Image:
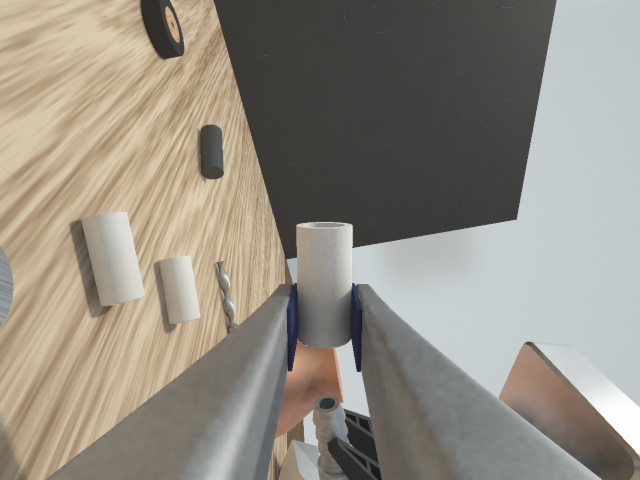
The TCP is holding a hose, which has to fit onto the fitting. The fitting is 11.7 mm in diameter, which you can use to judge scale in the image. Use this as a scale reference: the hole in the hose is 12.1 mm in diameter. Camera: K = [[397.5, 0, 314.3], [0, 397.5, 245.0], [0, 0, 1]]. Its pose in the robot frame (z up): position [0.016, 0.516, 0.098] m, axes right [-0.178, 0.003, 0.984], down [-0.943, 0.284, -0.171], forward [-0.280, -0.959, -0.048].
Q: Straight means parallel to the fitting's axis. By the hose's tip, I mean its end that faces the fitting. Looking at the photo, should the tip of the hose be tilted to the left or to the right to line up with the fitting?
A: To the right.

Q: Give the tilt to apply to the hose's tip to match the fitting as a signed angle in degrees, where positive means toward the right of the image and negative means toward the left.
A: +9°

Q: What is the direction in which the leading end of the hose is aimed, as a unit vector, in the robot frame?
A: [-0.98, 0.12, -0.17]

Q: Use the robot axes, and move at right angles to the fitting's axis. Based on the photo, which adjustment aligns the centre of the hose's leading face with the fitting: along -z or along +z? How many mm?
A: -z, 3.1 mm

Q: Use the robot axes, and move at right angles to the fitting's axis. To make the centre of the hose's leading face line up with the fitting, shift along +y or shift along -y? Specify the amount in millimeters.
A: -y, 5.8 mm

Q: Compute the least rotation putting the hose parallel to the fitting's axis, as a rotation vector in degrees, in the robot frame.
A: [0, 8, 7]

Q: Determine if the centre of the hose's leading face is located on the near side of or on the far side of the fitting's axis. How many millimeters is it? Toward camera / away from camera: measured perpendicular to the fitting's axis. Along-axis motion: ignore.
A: Near side, 6.0 mm

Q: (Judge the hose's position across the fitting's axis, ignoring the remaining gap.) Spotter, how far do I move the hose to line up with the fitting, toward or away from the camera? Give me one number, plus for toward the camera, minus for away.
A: -6.0 mm

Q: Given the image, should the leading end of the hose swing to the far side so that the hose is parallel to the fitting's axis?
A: Yes

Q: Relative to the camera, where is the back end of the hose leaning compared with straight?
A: Away from the camera

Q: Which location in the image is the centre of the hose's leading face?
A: (324, 337)

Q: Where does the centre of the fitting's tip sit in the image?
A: (326, 403)

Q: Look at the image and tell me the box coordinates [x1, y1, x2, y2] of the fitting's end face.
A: [313, 394, 339, 412]

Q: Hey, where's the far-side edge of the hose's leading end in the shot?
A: (322, 327)

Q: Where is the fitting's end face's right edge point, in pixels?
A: (339, 401)

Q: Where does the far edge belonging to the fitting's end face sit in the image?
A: (325, 395)

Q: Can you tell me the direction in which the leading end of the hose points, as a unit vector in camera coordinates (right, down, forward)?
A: [0.00, 0.99, 0.17]

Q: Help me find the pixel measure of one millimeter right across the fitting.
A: 2.9

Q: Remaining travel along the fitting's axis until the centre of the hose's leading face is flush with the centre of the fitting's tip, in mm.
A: 28.8 mm

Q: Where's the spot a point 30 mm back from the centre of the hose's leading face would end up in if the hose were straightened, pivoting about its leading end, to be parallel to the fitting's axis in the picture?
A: (310, 247)

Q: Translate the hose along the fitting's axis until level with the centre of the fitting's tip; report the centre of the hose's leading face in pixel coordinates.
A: (336, 413)

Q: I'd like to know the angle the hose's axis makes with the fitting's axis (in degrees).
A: 11°
